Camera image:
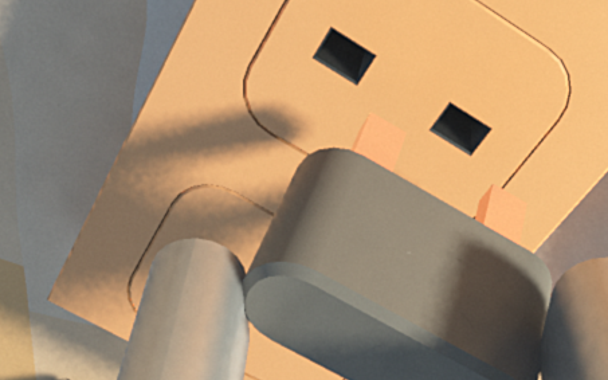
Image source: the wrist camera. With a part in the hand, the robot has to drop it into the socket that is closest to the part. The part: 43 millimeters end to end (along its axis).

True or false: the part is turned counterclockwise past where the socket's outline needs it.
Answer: True
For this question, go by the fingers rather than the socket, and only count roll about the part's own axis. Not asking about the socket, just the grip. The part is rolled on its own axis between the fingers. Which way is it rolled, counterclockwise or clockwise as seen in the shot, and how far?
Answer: Clockwise, 24°
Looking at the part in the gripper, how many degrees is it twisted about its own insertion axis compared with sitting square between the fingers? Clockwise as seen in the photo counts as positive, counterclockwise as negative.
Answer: 24°
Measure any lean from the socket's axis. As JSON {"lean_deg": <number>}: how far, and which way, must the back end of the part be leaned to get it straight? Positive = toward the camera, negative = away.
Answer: {"lean_deg": 8}
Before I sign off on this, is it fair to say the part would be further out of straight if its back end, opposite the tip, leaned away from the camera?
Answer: Yes
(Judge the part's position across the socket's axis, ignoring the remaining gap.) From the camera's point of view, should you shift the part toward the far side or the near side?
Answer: The near side
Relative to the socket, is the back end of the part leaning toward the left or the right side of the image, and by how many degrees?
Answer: Toward the left side, 6 degrees
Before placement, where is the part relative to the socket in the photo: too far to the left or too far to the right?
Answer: It's too far to the right.
